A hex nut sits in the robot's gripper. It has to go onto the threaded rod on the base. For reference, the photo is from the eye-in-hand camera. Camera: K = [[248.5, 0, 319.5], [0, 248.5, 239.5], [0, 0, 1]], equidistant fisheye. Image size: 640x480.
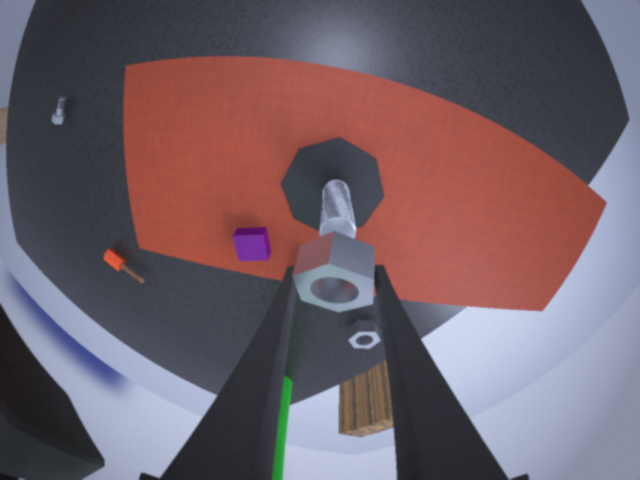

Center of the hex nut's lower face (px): (338, 259)
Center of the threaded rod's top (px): (337, 233)
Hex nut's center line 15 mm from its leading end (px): (335, 282)
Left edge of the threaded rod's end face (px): (321, 234)
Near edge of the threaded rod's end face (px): (337, 218)
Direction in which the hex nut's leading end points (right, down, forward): [0.16, -0.72, 0.67]
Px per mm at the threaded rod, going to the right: 1.6
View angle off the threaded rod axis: 30°
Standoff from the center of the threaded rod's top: 0.029 m
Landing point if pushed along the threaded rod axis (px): (337, 233)
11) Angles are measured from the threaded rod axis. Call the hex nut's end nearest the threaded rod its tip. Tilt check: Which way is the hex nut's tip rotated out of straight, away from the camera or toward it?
The tip is rotated 15° toward the camera.
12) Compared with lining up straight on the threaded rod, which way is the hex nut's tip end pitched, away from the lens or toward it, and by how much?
Toward the lens, 15°
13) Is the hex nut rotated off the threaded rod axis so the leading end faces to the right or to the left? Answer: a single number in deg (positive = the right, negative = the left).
8
